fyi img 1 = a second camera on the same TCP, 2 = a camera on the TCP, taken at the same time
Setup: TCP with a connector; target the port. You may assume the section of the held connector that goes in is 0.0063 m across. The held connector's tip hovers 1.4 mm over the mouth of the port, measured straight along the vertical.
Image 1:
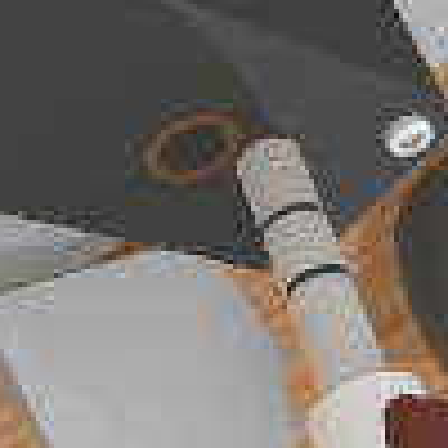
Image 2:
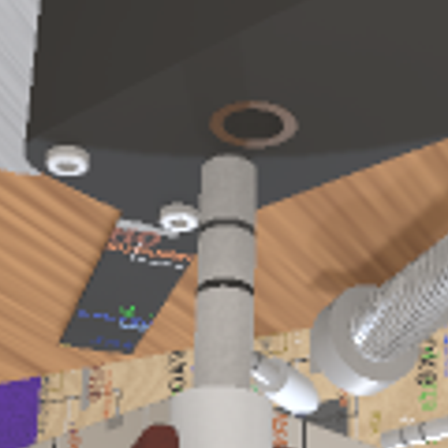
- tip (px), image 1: (264, 152)
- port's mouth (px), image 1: (193, 148)
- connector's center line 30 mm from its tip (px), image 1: (363, 406)
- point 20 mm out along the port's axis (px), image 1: (258, 310)
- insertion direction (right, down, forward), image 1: [-0.32, -0.85, 0.41]
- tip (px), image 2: (229, 163)
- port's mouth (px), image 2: (253, 124)
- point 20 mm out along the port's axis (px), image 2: (250, 285)
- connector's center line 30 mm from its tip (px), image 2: (221, 405)
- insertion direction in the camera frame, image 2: [0.06, -0.96, 0.27]
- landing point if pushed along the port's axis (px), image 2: (229, 153)
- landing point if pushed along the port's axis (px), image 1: (260, 142)
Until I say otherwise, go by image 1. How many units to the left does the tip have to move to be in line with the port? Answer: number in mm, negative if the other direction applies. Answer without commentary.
6.3
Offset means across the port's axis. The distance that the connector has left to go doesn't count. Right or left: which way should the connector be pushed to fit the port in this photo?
It should be pushed to the left.
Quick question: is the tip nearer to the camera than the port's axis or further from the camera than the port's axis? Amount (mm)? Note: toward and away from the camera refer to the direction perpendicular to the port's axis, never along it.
further, 3.2 mm
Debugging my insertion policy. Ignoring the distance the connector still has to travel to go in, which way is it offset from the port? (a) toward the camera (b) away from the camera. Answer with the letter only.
b
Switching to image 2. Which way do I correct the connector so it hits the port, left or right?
right
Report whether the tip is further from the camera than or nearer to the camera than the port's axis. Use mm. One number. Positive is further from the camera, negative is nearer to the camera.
6.6
